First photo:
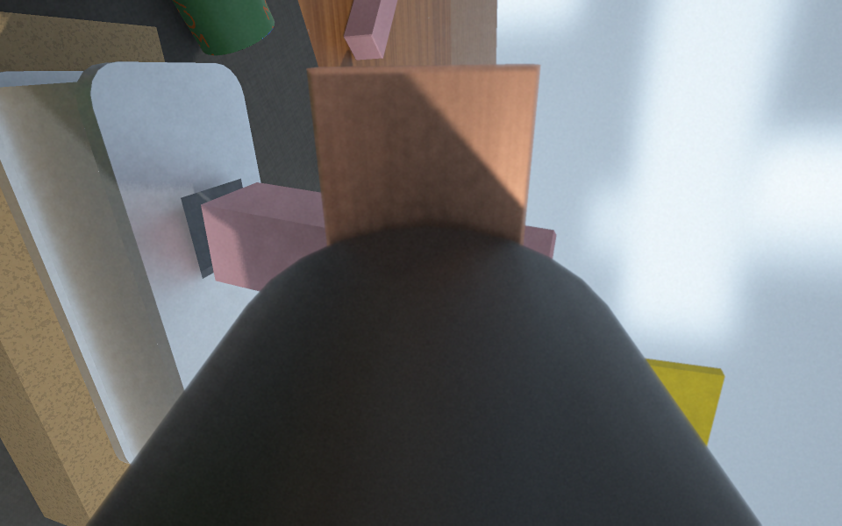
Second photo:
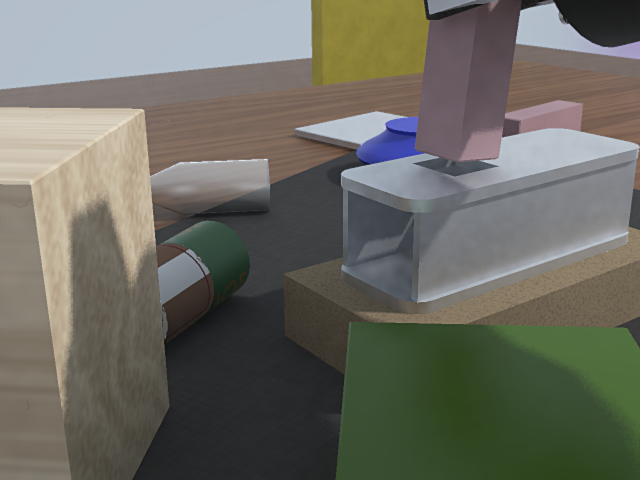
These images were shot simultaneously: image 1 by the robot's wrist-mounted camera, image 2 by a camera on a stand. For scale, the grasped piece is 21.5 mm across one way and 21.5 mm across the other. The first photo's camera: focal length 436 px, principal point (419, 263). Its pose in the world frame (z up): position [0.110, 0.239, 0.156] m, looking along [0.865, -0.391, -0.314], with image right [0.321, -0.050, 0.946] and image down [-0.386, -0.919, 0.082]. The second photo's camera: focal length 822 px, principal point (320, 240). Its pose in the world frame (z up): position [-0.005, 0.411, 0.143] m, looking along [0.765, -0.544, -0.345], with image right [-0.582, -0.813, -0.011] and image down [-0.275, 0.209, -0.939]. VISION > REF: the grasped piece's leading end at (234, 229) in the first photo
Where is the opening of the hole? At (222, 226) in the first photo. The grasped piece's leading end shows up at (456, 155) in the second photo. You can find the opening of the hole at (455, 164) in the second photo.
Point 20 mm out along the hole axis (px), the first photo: (283, 230)
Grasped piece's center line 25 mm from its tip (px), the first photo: (313, 245)
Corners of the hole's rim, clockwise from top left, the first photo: (180, 197), (241, 178), (255, 249), (202, 279)
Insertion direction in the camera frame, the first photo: [-0.95, -0.08, 0.31]
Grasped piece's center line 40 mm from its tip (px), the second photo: (471, 42)
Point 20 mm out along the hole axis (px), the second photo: (457, 110)
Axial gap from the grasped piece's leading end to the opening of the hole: 3 mm
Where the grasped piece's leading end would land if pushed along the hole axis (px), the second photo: (455, 164)
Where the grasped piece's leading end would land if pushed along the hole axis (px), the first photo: (224, 228)
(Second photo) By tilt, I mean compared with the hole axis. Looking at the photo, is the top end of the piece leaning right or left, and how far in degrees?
Right, 5°
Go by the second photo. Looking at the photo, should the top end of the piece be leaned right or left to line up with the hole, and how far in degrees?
Left, 5°
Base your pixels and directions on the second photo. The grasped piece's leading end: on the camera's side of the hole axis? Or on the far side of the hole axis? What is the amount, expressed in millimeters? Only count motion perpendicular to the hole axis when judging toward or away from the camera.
Far side, 1 mm
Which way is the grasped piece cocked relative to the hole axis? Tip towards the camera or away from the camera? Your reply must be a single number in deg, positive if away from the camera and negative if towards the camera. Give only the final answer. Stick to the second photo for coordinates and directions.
-4
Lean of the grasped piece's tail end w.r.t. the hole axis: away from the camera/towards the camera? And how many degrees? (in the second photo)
Away, 4°
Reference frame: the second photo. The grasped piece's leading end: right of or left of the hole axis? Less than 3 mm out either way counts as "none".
none
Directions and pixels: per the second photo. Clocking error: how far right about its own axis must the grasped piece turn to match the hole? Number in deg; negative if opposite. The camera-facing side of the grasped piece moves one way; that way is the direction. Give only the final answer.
-2
